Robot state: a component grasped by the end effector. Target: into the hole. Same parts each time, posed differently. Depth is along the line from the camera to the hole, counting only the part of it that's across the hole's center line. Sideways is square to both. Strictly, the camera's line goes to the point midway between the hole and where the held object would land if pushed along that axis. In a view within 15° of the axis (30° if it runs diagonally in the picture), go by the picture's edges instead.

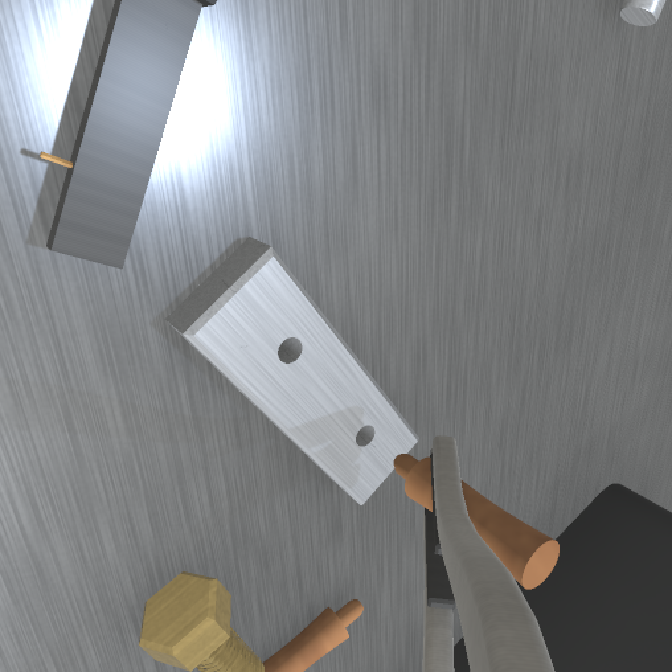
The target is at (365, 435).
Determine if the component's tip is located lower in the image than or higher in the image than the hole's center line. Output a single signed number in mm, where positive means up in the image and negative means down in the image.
0

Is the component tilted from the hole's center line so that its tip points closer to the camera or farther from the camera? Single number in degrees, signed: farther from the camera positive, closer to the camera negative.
0

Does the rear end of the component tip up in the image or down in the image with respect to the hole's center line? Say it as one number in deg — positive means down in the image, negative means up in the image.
0

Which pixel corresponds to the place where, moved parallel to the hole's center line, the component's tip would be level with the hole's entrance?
(365, 435)

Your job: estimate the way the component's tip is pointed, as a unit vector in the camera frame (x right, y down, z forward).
[-0.60, -0.35, 0.72]

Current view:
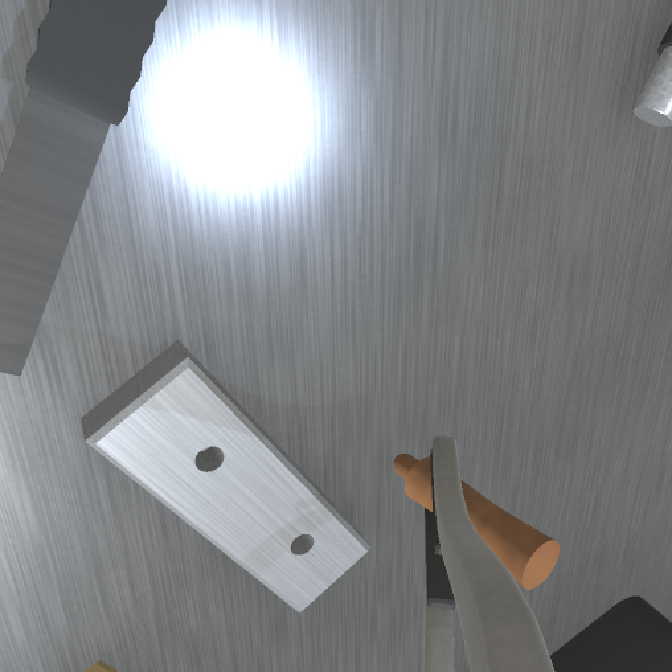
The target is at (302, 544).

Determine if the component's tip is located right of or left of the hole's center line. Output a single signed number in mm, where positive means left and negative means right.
-25

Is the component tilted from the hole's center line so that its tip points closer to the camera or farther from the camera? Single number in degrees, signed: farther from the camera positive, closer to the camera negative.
-5

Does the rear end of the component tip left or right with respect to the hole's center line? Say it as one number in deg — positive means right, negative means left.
8

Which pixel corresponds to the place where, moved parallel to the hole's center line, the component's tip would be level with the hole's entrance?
(391, 453)

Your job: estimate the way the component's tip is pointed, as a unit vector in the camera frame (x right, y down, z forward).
[-0.60, -0.35, 0.72]

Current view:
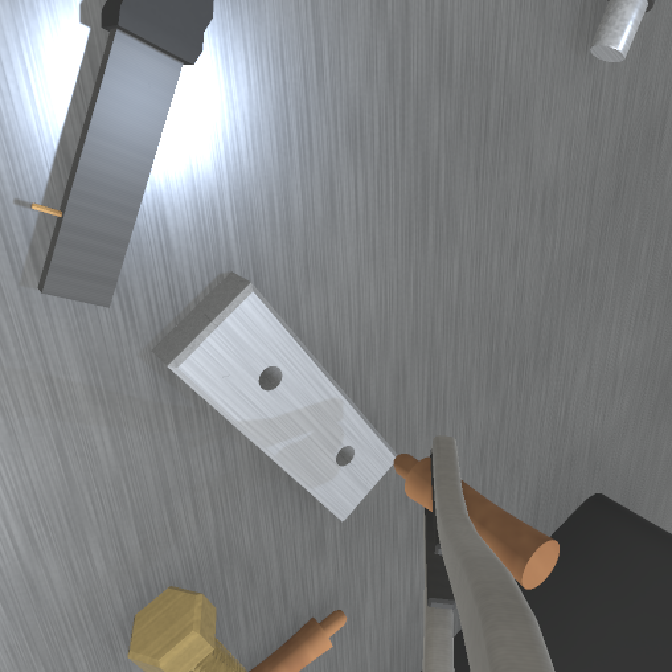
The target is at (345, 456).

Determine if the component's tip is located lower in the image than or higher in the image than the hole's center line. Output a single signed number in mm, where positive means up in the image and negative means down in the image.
6

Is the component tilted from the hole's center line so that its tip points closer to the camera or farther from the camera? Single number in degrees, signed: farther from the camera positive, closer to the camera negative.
0

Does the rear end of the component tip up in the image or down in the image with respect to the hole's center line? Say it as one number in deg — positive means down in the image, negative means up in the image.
0

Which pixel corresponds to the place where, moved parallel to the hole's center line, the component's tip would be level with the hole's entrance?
(350, 425)

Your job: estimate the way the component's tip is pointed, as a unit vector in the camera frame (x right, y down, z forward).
[-0.60, -0.35, 0.72]

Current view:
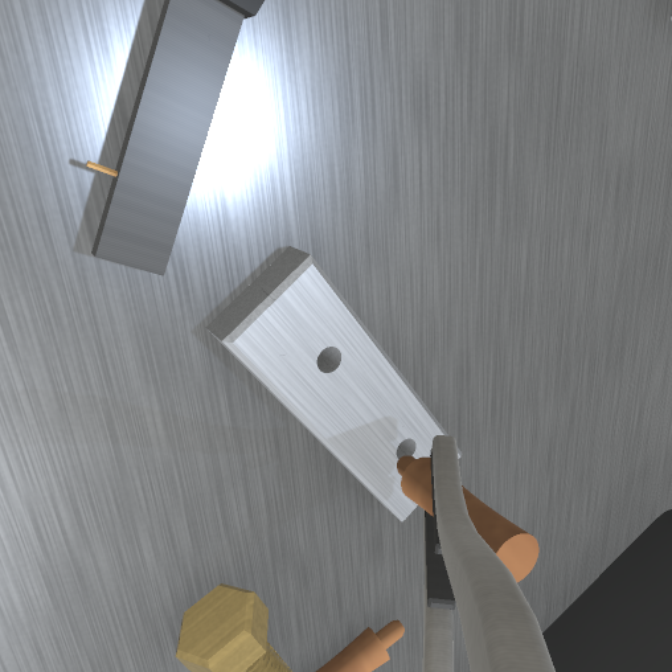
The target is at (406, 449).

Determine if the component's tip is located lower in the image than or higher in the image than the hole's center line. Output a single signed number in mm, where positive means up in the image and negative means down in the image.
-3

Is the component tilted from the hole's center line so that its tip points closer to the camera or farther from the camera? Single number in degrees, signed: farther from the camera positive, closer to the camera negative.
7

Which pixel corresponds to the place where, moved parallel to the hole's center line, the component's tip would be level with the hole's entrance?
(394, 455)

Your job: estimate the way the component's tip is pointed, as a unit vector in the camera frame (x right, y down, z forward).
[-0.44, -0.28, 0.86]
